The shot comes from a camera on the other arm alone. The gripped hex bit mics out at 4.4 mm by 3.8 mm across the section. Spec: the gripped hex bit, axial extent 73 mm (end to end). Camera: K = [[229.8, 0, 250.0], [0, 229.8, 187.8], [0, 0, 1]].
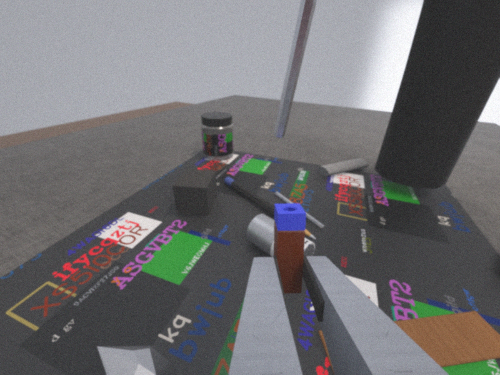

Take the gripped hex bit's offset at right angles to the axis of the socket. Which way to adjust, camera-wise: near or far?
Near.

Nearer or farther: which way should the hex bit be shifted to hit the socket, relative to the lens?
Nearer

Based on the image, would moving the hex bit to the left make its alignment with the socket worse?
Yes

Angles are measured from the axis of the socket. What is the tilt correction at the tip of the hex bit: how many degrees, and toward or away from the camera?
23° toward the camera

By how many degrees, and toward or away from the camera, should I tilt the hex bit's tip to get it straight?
23 degrees, toward the camera.

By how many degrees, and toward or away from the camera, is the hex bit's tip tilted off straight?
23 degrees, away from the camera.

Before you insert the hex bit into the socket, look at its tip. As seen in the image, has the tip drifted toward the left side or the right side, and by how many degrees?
The left side, 11 degrees

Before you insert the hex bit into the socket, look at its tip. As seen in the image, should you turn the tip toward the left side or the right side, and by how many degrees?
The right side, 11 degrees

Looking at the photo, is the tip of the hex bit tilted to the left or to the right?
To the left.
